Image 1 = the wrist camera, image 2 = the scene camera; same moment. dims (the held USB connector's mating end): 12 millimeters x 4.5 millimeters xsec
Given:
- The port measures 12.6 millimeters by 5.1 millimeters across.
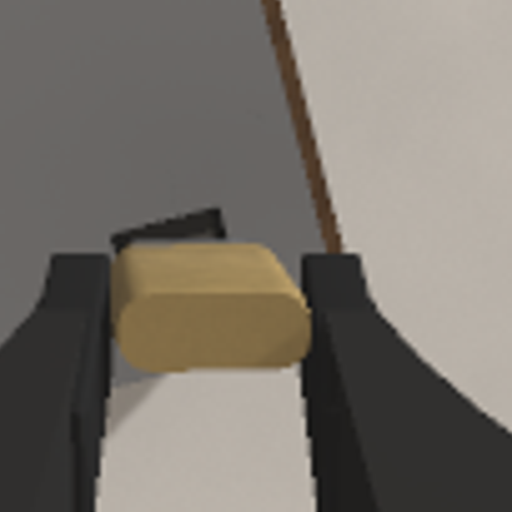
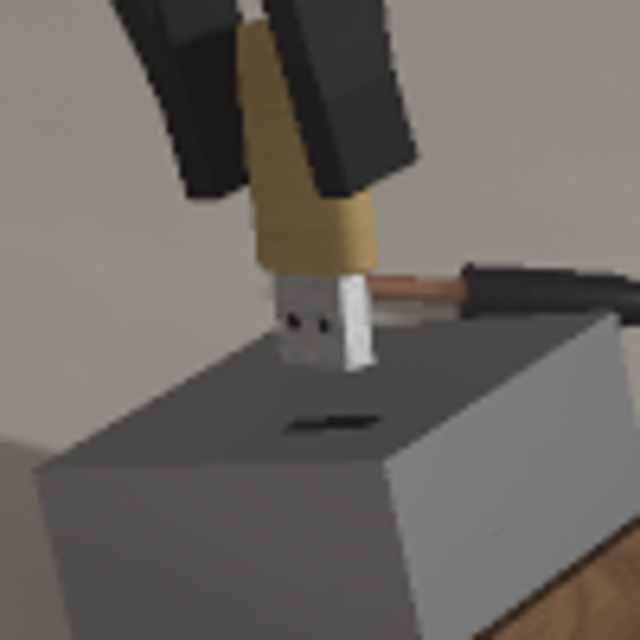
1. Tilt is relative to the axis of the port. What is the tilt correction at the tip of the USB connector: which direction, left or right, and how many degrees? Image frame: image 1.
Right, 2°
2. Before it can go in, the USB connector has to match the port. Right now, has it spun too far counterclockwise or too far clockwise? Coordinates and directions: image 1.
clockwise
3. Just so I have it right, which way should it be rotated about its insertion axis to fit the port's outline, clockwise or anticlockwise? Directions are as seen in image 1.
Anticlockwise
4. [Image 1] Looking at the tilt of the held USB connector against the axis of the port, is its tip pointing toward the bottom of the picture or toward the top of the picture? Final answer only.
Down
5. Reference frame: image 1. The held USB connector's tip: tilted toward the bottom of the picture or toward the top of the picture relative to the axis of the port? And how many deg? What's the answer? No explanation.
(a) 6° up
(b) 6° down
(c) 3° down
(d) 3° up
b
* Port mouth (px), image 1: (170, 241)
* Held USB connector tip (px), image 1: (187, 261)
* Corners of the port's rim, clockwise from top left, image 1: (109, 234), (219, 205), (230, 248), (121, 277)
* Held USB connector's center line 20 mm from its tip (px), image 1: (198, 290)
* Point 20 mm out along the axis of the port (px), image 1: (171, 288)
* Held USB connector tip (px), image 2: (327, 364)
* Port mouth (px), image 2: (331, 423)
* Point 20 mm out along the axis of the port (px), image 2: (298, 271)
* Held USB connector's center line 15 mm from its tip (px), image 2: (315, 246)
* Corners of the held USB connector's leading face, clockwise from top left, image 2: (280, 364), (307, 356), (375, 364), (347, 372)
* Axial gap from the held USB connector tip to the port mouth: 8 mm
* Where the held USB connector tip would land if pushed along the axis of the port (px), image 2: (340, 425)
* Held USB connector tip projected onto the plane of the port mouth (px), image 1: (186, 244)
